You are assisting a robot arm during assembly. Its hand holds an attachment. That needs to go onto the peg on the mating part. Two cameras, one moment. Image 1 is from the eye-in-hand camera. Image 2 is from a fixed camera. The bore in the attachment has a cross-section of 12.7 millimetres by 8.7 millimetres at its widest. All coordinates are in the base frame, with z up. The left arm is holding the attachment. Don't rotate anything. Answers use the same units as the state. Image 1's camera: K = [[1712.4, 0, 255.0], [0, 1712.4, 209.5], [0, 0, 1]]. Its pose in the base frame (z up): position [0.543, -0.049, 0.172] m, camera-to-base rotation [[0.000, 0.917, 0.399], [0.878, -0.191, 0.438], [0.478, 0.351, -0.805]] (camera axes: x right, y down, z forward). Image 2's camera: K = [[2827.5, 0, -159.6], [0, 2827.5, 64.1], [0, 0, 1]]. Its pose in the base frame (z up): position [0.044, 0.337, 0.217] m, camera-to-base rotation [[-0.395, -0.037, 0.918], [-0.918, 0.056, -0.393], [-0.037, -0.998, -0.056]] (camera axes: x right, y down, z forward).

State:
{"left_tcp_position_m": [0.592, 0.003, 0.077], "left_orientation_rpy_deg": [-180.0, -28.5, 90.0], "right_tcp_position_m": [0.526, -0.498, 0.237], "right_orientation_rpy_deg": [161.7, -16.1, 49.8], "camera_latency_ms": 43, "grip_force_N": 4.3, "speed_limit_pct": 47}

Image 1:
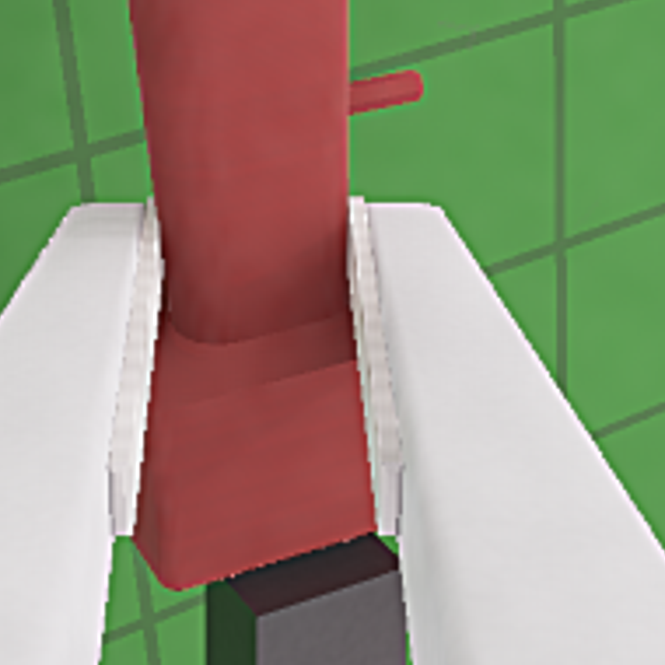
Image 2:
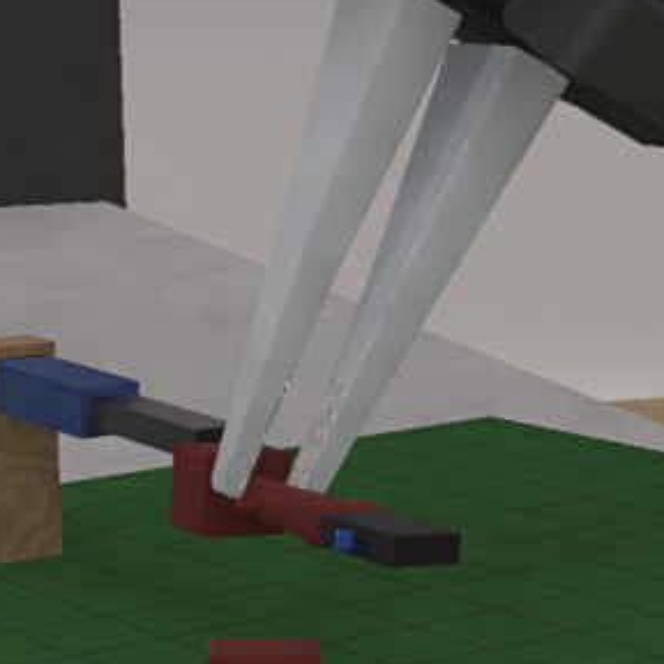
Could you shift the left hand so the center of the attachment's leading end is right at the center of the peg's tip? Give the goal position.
[0.593, 0.001, 0.086]
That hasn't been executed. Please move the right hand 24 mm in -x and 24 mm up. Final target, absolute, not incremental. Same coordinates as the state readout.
[0.502, -0.498, 0.261]
